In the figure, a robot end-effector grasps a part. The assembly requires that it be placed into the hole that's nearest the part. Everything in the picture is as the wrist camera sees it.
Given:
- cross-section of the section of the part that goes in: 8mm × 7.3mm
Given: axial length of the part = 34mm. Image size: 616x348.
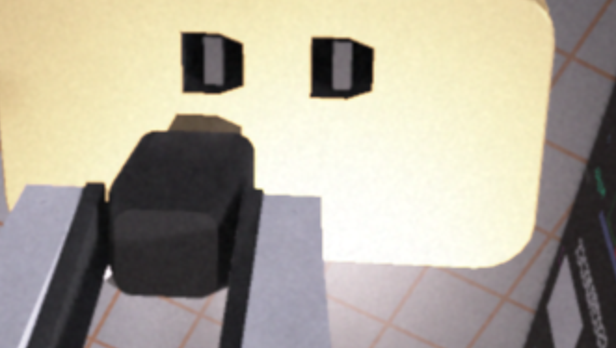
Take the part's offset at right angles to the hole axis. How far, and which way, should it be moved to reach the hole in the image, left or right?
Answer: 2.2 mm left

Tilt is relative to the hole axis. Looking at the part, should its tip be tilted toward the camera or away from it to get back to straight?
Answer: toward
